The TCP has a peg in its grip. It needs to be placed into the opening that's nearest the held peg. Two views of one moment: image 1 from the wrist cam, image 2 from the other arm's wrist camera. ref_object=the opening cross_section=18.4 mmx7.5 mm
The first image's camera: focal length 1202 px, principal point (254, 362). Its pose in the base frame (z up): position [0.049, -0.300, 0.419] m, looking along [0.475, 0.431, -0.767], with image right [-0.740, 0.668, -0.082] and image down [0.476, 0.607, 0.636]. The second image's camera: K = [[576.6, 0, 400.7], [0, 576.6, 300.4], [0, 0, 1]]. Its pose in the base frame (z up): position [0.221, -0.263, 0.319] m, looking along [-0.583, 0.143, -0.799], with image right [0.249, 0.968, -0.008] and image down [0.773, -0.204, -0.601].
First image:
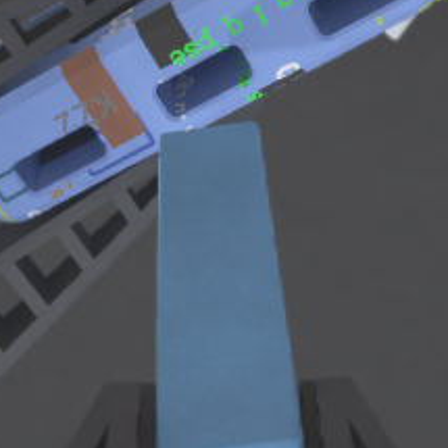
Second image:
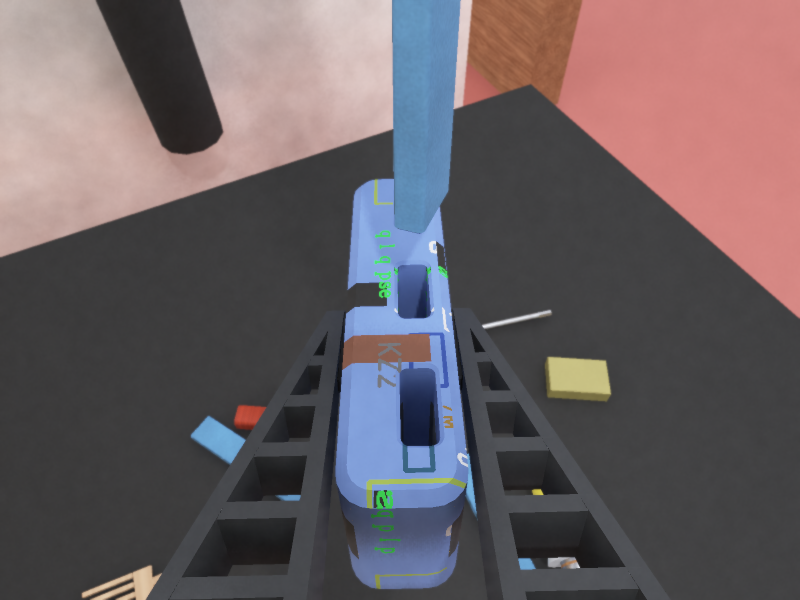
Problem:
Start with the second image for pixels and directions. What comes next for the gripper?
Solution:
Roll the peg 22 degrees counterclockwise, as seen from its rear end. Shift the peg 1.8 mm left. Then guide it straight in.
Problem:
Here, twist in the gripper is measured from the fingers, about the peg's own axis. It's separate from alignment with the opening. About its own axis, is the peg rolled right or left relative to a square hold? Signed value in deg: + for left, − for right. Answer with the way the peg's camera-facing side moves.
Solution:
-7
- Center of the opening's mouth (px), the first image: (204, 83)
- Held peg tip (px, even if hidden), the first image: (210, 142)
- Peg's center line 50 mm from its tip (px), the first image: (220, 297)
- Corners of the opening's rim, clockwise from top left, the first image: (152, 89), (236, 43), (256, 76), (172, 121)
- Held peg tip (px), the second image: (422, 209)
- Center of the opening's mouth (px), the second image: (413, 288)
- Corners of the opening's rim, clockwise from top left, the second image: (397, 262), (427, 262), (431, 315), (398, 316)
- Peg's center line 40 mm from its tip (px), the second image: (428, 4)
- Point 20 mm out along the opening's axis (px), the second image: (413, 220)
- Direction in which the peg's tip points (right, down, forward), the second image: [0.00, 0.72, 0.70]
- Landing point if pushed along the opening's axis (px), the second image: (420, 287)
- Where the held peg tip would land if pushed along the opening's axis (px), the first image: (209, 90)
